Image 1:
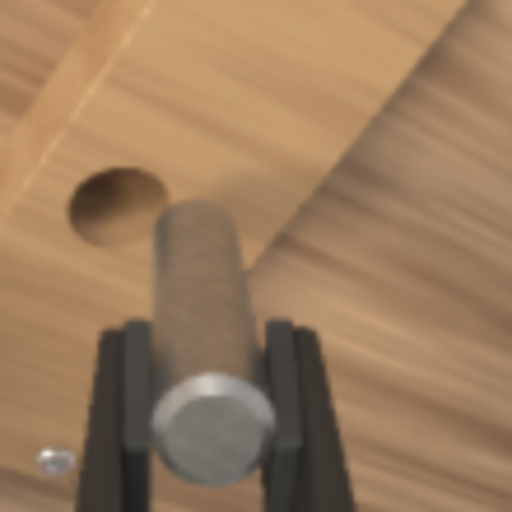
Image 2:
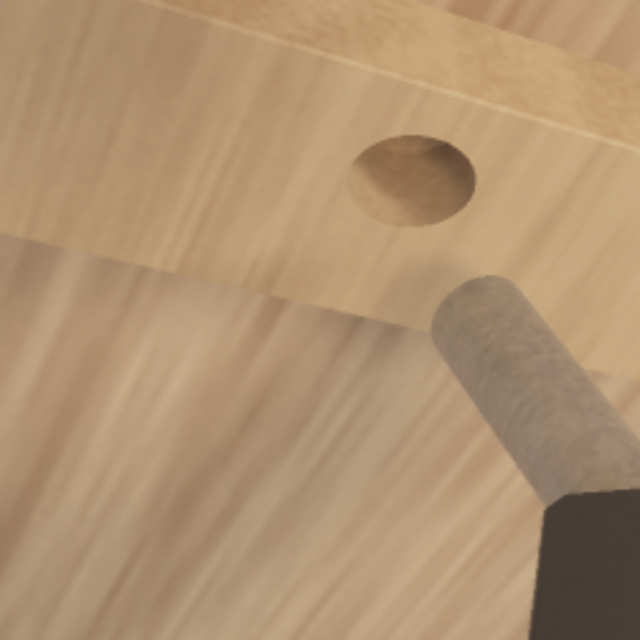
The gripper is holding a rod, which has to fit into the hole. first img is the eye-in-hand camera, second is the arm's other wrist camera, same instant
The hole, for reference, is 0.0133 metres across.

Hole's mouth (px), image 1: (119, 208)
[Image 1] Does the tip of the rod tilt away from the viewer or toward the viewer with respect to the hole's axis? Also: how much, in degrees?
Away, 24°
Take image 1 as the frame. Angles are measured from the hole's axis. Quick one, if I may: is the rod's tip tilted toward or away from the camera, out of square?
Away
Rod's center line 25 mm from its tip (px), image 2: (586, 465)
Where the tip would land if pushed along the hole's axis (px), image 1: (177, 175)
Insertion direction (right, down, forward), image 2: [-0.11, -0.74, 0.66]
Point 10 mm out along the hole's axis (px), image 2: (414, 254)
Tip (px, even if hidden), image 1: (194, 237)
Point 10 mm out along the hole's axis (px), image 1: (130, 260)
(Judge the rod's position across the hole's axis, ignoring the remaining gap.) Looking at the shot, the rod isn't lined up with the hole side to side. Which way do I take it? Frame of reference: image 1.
Left
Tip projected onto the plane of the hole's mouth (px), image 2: (466, 225)
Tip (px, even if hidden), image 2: (473, 312)
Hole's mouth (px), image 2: (411, 182)
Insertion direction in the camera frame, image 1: [-0.16, -0.56, 0.81]
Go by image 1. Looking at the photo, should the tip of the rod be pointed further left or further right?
It should be pointed further left.
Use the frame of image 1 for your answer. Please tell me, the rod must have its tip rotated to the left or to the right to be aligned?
To the left.
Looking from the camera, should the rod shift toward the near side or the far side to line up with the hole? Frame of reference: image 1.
Far side
